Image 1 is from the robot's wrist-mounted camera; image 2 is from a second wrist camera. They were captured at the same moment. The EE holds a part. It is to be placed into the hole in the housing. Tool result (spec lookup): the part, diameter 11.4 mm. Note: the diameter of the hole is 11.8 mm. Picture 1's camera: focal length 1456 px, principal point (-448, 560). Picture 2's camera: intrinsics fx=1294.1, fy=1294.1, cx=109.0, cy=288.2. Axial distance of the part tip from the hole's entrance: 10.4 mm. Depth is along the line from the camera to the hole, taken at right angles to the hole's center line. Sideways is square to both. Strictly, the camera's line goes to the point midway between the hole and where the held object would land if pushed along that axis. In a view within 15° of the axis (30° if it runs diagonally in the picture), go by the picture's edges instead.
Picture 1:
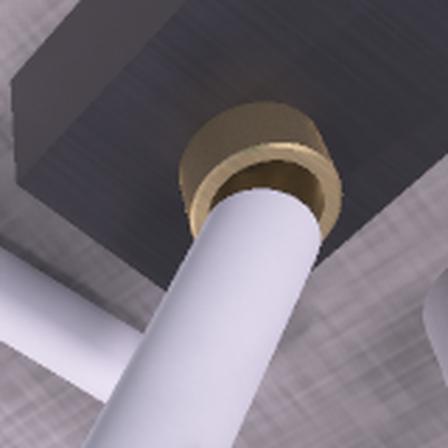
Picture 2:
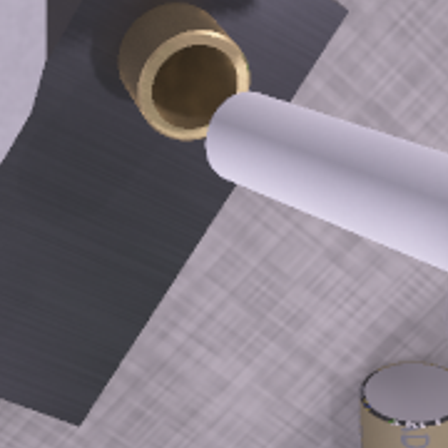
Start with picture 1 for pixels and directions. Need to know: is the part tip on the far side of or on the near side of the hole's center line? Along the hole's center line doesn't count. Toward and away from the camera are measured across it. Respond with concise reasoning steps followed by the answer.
Picture 1: tip at (264, 230), hole at (265, 210)
Picture 2: tip at (234, 133), hole at (195, 87)
Let g be the gap along the axis, d the offset away from picture 1's camera, and s the offset to the right in picture 1
s ≈ -0.8 mm
In picture 1 it looks 2.0 mm out along the axis: 0.46 g + 0.89 d = 2.0
In picture 2 it looks 7.6 mm out along the axis: 0.45 g - 0.89 d - 0.07 s = 7.6
Solving: g = 10.5 mm, d = -3.2 mm
Final answer: near side
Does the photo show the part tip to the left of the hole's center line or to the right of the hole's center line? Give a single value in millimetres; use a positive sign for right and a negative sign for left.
-0.8
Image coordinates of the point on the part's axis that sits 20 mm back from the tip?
(213, 333)
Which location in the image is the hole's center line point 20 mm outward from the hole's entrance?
(295, 297)
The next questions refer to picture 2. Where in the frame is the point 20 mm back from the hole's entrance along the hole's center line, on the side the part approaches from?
(241, 148)
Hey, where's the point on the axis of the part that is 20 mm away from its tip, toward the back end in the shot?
(340, 172)
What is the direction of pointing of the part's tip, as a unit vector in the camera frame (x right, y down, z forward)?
[-0.53, -0.32, 0.79]
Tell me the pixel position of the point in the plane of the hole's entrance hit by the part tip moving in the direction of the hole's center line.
(211, 102)
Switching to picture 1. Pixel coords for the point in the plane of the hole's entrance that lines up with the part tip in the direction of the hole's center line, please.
(249, 188)
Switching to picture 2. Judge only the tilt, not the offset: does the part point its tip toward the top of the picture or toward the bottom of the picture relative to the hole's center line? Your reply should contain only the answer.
down
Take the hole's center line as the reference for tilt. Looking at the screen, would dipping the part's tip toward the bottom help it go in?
No
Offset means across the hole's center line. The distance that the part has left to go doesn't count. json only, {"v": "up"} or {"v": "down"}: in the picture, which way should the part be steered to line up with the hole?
{"v": "up"}
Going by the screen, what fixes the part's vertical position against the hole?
Bring it higher
